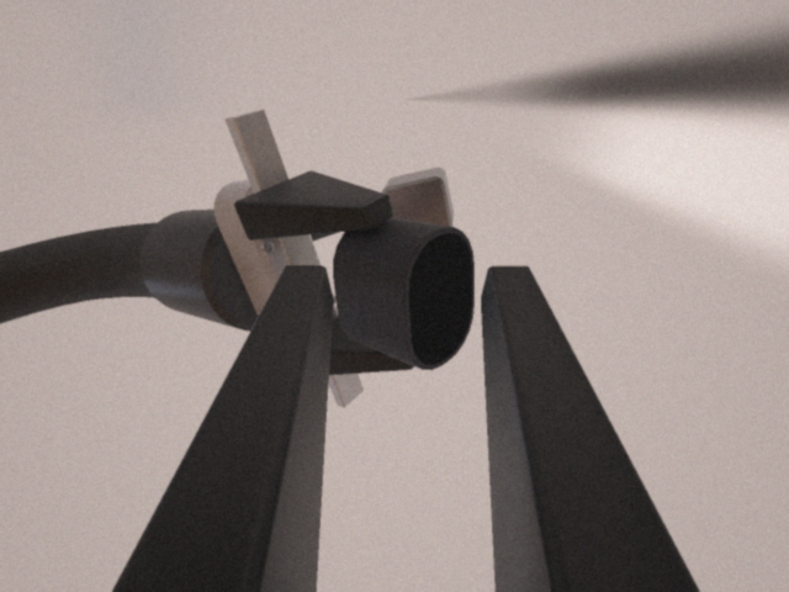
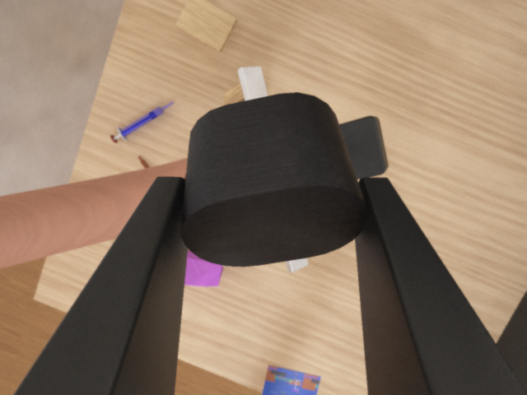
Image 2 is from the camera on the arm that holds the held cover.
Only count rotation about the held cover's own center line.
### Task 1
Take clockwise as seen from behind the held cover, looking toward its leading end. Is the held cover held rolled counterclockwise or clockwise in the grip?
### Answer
Counterclockwise
